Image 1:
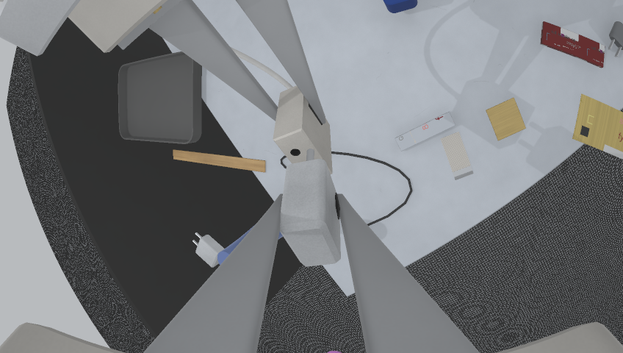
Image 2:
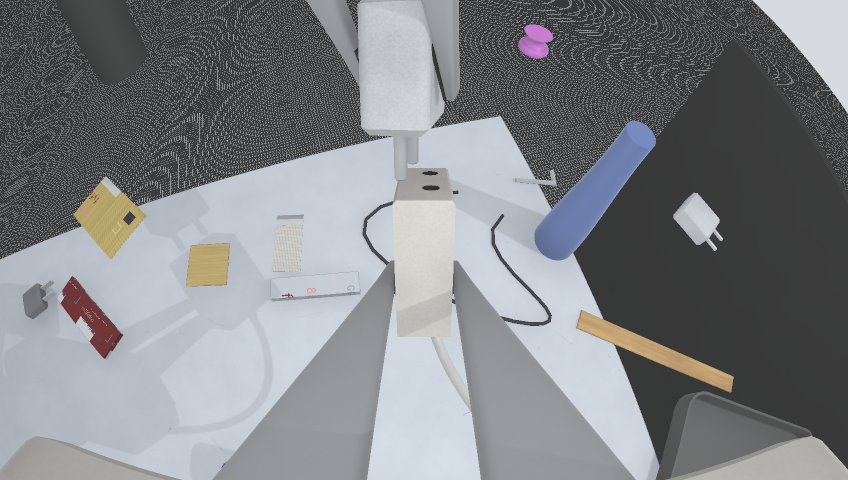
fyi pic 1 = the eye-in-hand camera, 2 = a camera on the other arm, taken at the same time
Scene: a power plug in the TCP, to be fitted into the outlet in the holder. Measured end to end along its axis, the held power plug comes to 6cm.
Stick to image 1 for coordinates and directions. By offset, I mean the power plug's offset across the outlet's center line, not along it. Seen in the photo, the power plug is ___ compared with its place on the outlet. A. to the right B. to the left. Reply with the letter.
A
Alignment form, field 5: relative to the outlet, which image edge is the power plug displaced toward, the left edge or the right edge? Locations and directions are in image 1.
Right edge
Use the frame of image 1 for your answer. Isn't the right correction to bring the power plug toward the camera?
No
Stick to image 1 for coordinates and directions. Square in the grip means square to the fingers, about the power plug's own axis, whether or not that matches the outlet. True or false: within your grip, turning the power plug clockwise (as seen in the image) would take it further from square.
False
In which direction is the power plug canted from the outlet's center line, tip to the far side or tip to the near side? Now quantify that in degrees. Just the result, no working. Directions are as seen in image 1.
3 deg to the far side
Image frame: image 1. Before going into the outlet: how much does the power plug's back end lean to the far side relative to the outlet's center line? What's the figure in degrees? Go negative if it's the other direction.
-3
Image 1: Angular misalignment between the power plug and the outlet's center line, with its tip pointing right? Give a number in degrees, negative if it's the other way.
2
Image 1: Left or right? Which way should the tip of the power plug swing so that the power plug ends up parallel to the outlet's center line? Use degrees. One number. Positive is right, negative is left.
-2
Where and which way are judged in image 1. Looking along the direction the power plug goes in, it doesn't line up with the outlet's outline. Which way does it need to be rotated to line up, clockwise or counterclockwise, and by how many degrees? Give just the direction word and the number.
counterclockwise 10
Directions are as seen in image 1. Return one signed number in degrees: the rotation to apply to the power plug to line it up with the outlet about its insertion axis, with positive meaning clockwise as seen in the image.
-10
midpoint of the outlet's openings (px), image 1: x=302, y=162
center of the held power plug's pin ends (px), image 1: x=315, y=162
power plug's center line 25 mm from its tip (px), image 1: x=313, y=194
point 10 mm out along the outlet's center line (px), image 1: x=302, y=174
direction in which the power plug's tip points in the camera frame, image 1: [0.03, -0.72, 0.70]
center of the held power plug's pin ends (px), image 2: x=407, y=170
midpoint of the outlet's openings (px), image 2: x=430, y=180
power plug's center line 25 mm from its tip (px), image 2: x=406, y=100
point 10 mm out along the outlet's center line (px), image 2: x=430, y=152
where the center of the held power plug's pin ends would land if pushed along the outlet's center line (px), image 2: x=407, y=179
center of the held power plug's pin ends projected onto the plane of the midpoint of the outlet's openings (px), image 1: x=315, y=158
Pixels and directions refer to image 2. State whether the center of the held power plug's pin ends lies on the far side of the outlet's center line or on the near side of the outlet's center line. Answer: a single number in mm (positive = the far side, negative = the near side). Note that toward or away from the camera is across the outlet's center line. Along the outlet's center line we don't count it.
0.4
